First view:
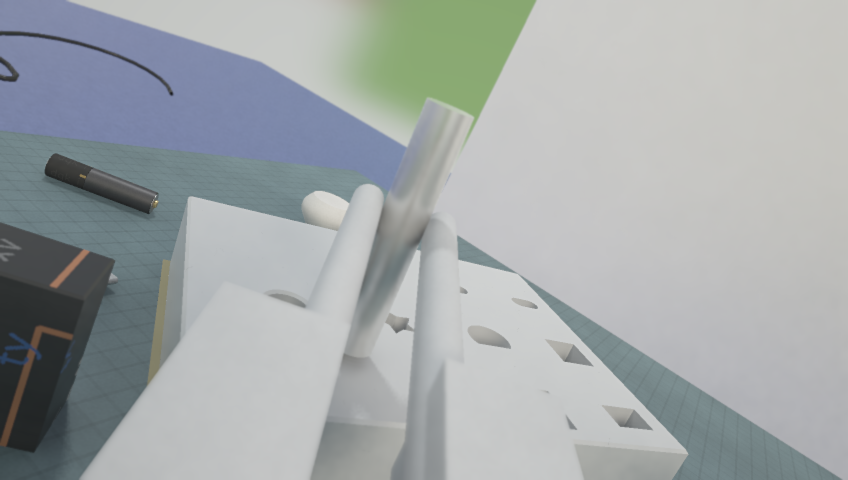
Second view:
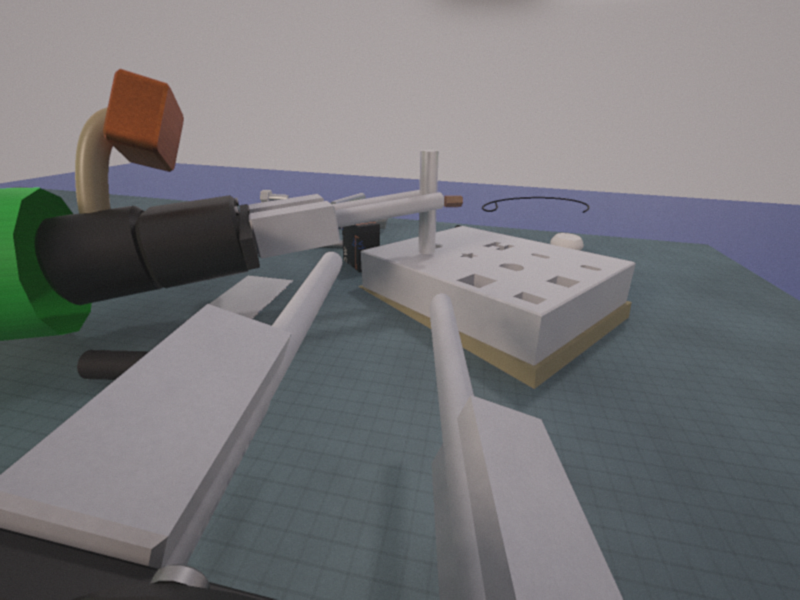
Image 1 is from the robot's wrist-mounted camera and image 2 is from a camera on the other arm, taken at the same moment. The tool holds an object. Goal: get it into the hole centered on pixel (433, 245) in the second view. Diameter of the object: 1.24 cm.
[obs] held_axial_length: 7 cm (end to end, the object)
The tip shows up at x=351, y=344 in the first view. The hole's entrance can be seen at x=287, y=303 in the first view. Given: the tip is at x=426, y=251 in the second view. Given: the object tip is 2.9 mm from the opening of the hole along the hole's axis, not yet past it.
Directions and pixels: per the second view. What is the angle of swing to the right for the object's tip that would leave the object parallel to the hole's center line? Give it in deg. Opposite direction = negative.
1
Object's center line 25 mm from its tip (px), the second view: x=427, y=217

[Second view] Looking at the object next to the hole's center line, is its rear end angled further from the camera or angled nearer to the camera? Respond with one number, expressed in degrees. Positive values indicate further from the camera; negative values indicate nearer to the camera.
-1

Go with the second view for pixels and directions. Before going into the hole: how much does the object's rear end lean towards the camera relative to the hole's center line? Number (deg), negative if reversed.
1
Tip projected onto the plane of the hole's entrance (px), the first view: x=347, y=352
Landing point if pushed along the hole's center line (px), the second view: x=426, y=255
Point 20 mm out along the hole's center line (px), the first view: x=308, y=244

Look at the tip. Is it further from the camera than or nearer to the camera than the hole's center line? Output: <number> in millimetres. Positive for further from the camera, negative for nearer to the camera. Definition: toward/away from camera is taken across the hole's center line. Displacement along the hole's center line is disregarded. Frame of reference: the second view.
-26
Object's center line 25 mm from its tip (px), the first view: x=384, y=266
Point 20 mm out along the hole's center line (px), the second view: x=434, y=220
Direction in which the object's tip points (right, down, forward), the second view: [0.00, 0.91, 0.42]

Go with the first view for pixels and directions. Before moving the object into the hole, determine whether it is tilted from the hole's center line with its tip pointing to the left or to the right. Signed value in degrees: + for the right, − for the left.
-1

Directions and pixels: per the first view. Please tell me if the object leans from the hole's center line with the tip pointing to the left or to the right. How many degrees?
Left, 1 degree
